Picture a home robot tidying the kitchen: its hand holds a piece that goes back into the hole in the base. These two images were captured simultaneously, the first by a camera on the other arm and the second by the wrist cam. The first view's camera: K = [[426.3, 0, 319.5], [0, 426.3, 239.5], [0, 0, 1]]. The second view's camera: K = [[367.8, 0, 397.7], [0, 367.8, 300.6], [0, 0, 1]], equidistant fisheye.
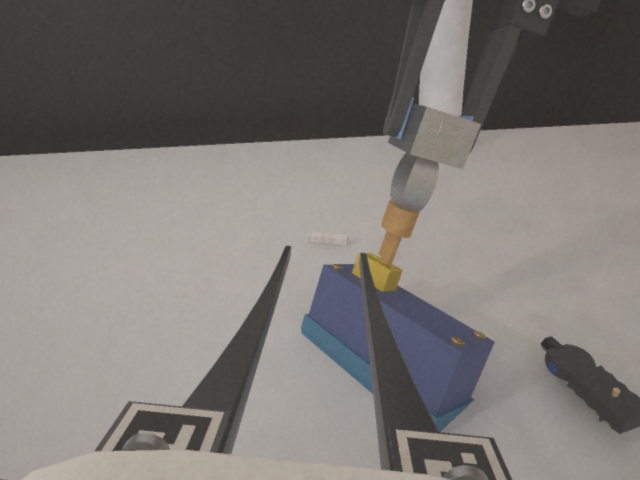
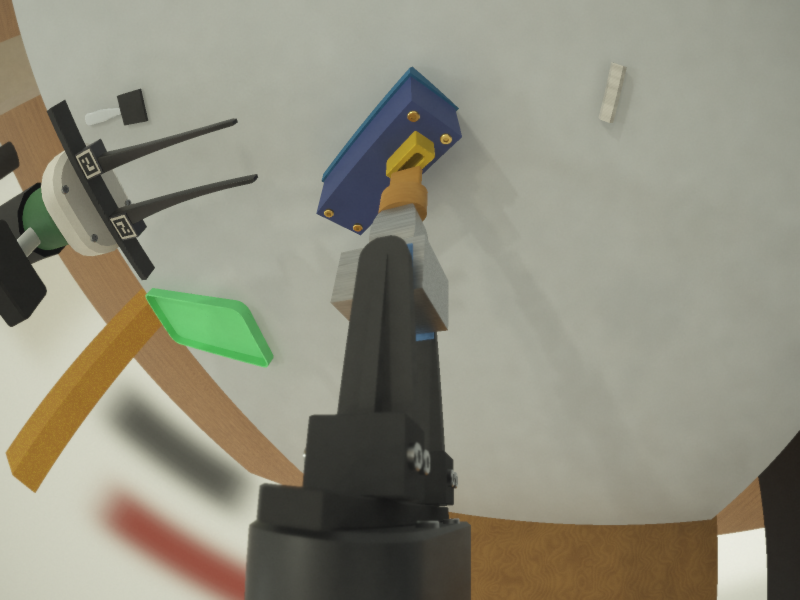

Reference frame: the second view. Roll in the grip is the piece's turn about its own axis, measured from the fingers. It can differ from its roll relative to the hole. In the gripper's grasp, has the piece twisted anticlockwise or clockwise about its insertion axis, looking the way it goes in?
Anticlockwise
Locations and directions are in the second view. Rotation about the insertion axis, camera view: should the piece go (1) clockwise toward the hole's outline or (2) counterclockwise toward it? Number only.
2
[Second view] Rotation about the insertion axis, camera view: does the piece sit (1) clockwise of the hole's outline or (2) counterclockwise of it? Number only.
1
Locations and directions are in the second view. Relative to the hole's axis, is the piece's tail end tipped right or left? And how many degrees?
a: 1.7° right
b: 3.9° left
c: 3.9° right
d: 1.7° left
b
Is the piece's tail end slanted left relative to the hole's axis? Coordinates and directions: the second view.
yes
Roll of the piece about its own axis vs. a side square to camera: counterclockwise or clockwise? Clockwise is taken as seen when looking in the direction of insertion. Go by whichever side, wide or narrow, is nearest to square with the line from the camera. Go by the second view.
counterclockwise
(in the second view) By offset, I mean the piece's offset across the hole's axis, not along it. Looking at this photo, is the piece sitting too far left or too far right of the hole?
It's sitting too far left.
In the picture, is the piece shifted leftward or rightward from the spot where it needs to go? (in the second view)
It's shifted leftward.
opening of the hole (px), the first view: (380, 261)
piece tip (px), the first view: (384, 259)
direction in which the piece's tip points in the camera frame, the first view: [-0.28, 0.90, 0.32]
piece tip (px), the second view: (406, 171)
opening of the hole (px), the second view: (410, 166)
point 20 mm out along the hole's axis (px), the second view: (410, 193)
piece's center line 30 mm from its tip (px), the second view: (401, 217)
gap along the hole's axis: 2 mm
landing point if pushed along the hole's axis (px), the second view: (406, 169)
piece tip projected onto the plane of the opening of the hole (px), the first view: (383, 262)
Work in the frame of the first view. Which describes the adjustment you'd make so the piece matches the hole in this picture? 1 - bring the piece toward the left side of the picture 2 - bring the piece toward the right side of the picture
1
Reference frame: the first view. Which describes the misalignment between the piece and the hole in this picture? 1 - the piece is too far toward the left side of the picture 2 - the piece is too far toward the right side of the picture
2
